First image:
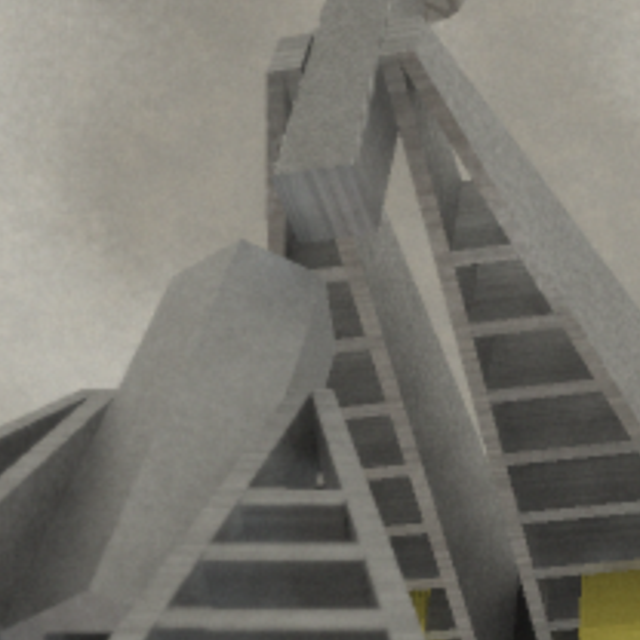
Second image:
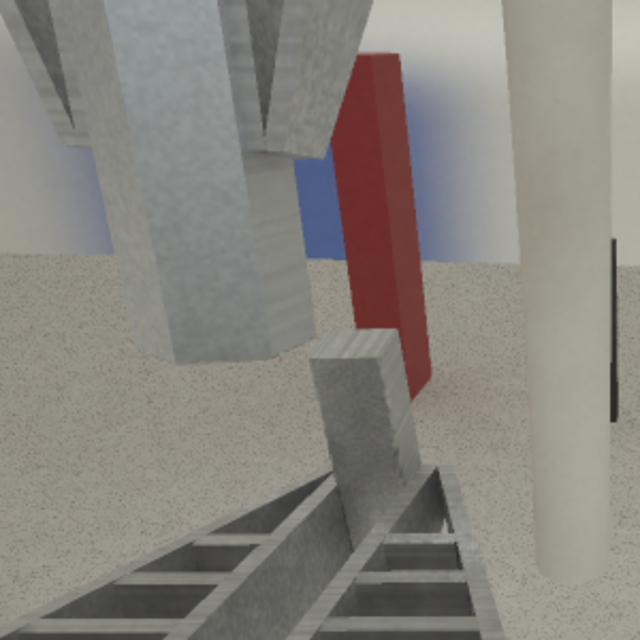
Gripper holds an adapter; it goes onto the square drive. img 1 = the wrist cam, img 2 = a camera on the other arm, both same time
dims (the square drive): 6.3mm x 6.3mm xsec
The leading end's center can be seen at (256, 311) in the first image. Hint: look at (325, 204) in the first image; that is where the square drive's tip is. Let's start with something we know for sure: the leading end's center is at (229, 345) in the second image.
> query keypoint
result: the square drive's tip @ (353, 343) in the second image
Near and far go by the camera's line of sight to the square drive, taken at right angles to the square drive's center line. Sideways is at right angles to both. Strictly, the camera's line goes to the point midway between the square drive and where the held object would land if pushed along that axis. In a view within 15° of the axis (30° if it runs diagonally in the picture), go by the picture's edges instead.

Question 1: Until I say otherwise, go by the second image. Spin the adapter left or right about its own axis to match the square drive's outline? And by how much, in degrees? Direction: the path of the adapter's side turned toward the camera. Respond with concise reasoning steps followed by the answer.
Across its leading end, its midline runs from (163, 341) to (296, 349)
Matched to the square drive, that would run from (156, 344) to (301, 346)
So it's rolled about 9° left
Answer: right, 9 deg
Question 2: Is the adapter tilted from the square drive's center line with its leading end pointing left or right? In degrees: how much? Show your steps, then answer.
Leading end at (229, 345)
20 mm back along its center line: (180, 65)
If it were straight, that would be at (152, 68)
The difference has a component of 26.3 px right
At about 15.81 px/mm, that's 26.3 / 15.81 = 1.7 mm
Its rear end leans asin(1.7 / 20) = 5° that way, so its leading end points left
Answer: left, 5 deg
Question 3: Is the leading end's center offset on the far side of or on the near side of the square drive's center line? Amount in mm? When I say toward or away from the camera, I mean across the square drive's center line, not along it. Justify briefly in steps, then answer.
The second image: leading end at (229, 345), square drive at (353, 343)
The first image: leading end at (256, 311), square drive at (325, 204)
Let g be the gap along the axis, d the offset away from the second image's camera, and s the offset to the right in the second image
s ≈ -9.5 mm
In the second image it looks 1.1 mm out along the axis: 0.93 g + 0.36 d + 0.02 s = 1.1
In the first image it looks -3.0 mm across the axis (right is positive): -0.79 d + 0.61 s = -3.0
Solving: g = 2.8 mm, d = -3.5 mm
Answer: near side, 3.5 mm
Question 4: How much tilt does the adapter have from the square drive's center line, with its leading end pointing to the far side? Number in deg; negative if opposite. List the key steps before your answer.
If it were straight, the adapter would be seen about 70° from end-on
It's seen about 77° from end-on
Its rear end leans 77 - 70 = 7° to the far side, so its leading end points to the near side
Answer: -7
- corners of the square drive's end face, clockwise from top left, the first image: (269, 175), (354, 163), (380, 233), (298, 243)
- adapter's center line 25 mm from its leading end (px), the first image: (171, 531)
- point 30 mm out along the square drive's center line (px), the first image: (246, 518)
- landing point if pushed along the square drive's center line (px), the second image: (237, 377)
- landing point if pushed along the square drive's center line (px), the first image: (263, 287)
